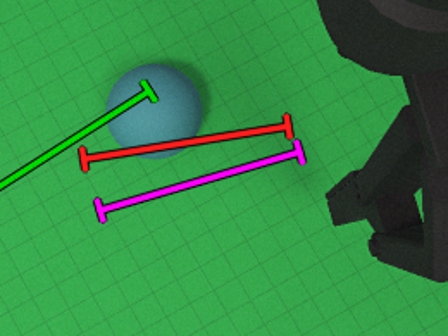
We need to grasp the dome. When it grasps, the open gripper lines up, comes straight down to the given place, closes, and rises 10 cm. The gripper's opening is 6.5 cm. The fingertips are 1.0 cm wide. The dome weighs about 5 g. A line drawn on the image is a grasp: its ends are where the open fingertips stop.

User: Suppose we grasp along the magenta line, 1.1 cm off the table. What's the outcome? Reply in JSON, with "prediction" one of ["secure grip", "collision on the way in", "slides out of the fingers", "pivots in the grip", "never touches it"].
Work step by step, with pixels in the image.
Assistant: Open fingertips: (100, 210) and (299, 152)
Way in: clear.
Between the pads: nothing. They close 1.2 cm to the side of it.
Answer: {"prediction": "never touches it"}
